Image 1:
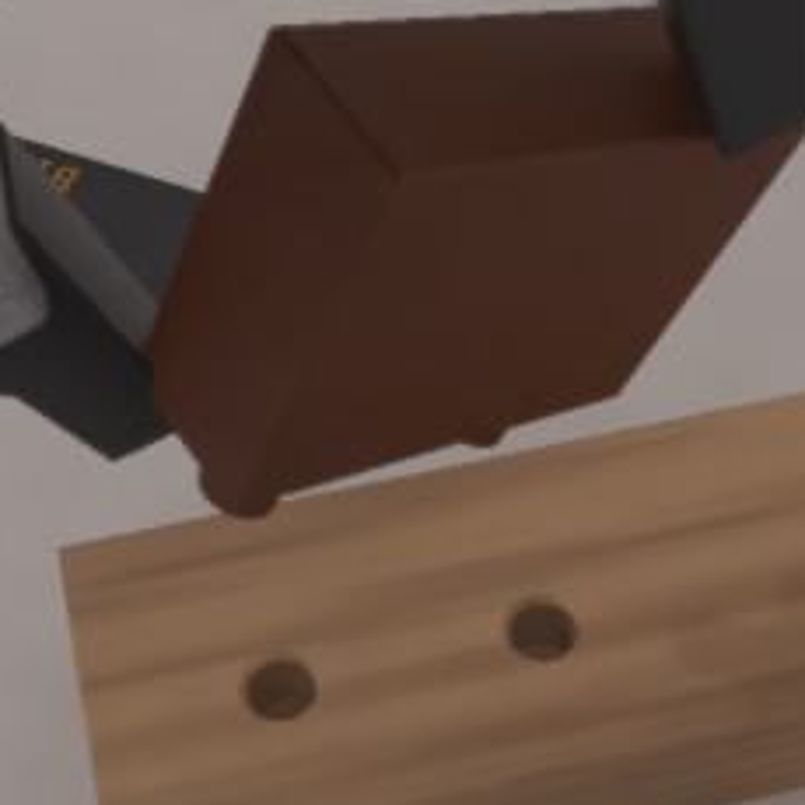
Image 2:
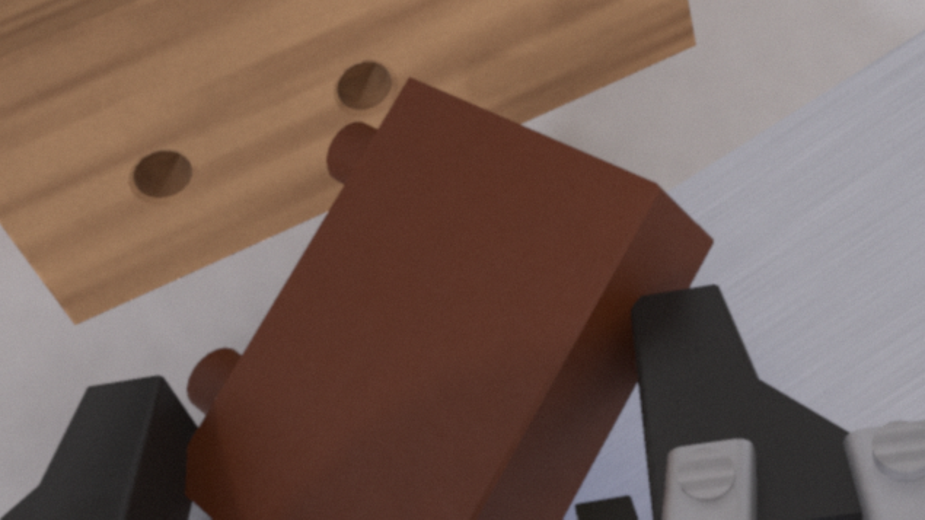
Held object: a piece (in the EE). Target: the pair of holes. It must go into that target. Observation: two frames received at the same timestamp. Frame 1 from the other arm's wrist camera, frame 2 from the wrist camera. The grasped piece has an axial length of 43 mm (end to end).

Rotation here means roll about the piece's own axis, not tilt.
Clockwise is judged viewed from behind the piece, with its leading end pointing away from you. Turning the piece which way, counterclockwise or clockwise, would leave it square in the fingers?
clockwise
